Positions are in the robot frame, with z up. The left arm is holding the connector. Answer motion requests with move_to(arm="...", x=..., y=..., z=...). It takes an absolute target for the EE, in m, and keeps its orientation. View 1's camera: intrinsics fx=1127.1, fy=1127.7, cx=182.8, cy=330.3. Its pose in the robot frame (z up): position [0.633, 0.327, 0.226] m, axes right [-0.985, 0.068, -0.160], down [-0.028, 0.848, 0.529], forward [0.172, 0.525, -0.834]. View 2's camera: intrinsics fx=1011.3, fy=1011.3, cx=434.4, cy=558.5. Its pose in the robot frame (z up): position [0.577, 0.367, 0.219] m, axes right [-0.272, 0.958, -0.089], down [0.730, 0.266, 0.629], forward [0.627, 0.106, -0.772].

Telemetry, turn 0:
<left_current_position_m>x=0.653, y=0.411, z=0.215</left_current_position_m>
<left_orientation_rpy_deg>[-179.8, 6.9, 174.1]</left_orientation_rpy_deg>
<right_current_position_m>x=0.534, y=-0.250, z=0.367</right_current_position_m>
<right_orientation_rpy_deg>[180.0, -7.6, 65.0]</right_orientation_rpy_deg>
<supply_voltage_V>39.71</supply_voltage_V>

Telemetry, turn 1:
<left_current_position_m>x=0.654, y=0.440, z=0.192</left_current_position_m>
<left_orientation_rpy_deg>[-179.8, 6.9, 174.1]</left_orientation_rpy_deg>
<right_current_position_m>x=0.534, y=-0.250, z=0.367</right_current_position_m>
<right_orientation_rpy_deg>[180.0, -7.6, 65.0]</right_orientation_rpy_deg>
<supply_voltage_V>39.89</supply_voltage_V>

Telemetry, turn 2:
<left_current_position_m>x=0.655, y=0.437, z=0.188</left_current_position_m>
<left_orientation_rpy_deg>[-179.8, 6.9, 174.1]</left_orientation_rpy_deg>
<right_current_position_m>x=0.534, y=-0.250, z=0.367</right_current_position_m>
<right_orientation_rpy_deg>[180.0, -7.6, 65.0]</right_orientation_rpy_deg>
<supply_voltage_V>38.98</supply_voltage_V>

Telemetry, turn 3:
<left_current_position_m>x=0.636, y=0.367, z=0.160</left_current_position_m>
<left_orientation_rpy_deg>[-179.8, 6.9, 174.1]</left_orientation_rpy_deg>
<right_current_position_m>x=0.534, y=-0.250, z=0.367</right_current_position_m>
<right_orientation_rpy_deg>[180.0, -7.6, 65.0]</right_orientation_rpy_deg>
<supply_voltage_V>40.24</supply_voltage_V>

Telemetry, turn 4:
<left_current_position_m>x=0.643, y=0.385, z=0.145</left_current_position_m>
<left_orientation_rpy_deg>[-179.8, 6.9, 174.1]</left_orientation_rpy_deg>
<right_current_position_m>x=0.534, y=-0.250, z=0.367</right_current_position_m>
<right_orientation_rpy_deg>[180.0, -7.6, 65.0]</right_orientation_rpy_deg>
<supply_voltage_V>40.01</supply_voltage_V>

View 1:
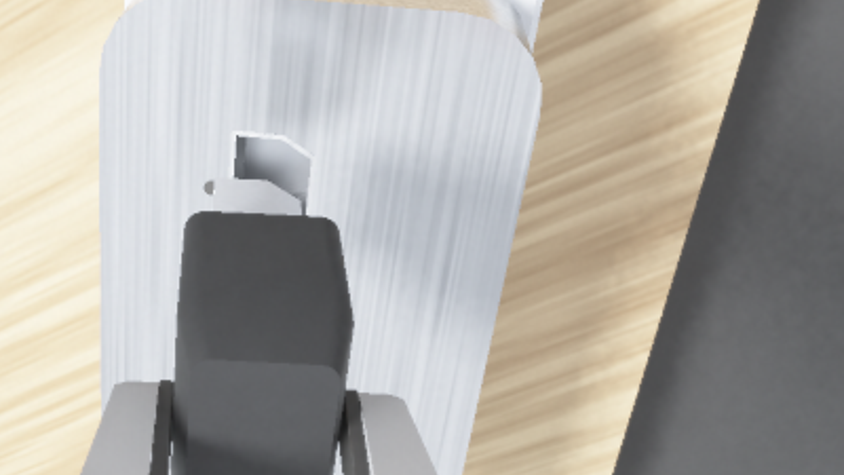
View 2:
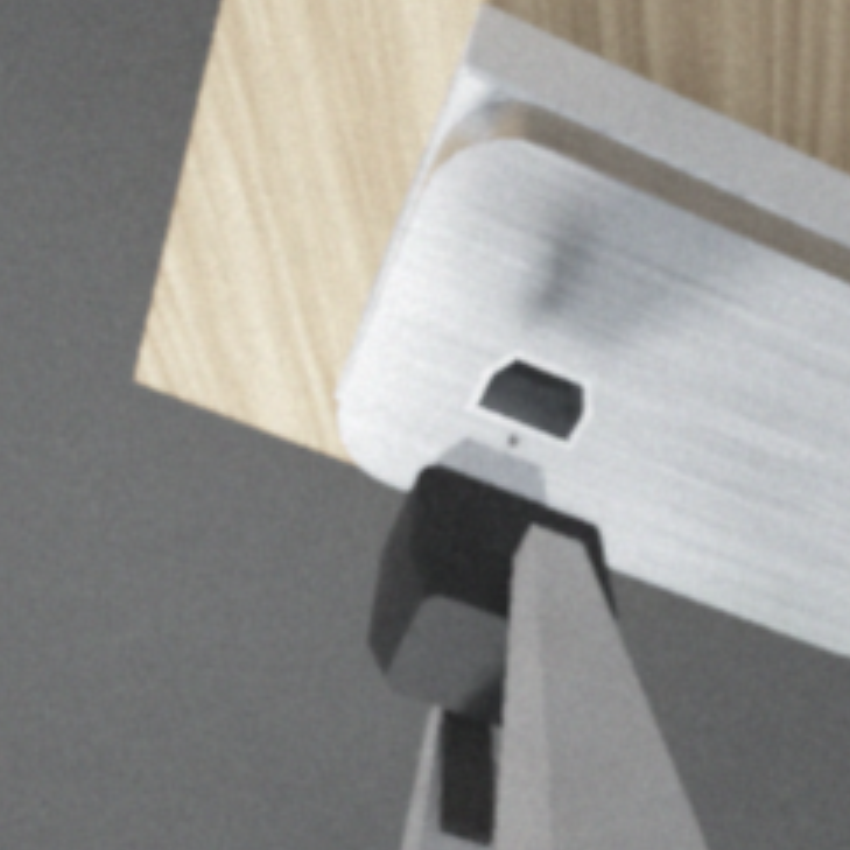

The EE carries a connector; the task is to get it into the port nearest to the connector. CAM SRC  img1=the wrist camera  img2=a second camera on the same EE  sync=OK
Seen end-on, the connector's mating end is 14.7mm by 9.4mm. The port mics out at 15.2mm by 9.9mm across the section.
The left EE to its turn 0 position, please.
move_to(arm="left", x=0.653, y=0.411, z=0.215)

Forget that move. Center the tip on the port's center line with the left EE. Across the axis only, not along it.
move_to(arm="left", x=0.644, y=0.391, z=0.145)
